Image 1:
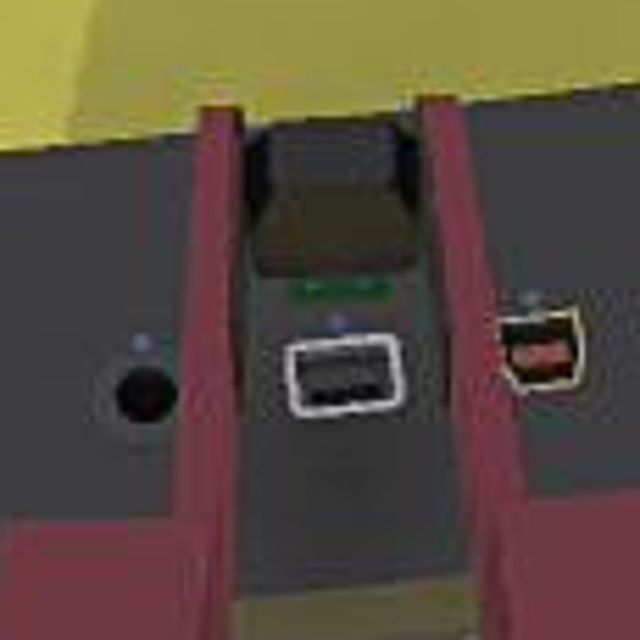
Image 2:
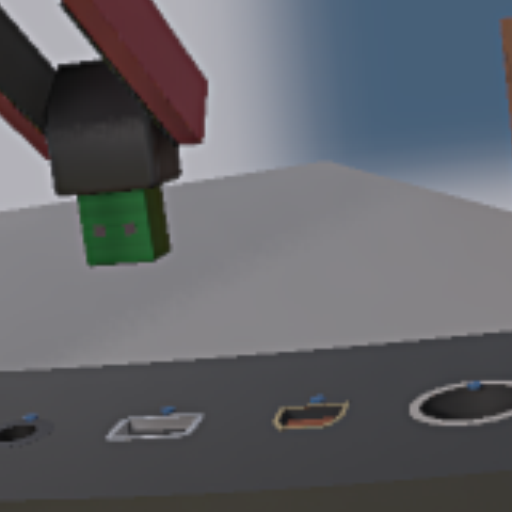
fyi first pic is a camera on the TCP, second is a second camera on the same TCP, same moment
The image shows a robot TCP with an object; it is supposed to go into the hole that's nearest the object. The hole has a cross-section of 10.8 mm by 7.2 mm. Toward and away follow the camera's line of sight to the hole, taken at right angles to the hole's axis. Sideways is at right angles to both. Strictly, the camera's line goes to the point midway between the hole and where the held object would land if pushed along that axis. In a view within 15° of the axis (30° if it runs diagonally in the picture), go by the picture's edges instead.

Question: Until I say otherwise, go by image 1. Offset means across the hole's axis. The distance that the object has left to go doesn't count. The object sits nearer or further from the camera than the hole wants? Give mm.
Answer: Further, 2.5 mm.
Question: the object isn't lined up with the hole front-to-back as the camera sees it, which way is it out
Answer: back, away from the camera
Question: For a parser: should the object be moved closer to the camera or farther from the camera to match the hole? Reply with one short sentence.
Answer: It should be moved closer to the camera.
